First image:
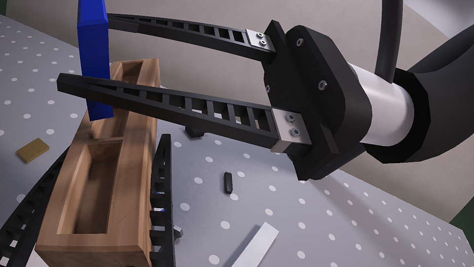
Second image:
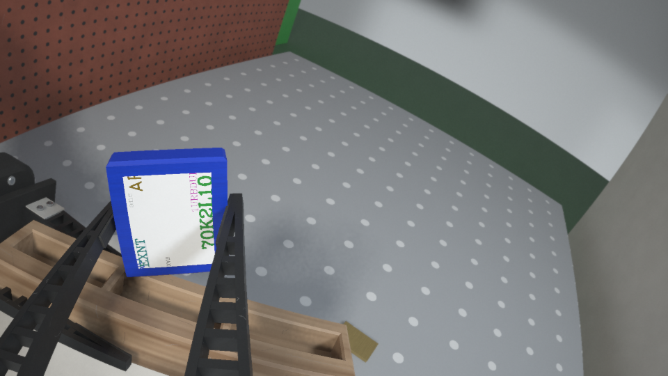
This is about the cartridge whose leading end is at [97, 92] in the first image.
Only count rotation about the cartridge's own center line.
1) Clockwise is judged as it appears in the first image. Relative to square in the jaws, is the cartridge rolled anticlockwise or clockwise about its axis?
anticlockwise
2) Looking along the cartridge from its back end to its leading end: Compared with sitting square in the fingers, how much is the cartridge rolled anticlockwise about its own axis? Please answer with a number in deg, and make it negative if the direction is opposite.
17
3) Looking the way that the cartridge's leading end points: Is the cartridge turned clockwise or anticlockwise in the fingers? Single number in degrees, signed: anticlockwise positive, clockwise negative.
17
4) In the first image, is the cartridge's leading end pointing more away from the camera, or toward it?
away
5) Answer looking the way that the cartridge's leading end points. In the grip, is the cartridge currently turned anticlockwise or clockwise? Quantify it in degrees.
anticlockwise, 17 deg
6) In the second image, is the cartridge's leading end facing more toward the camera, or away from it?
away
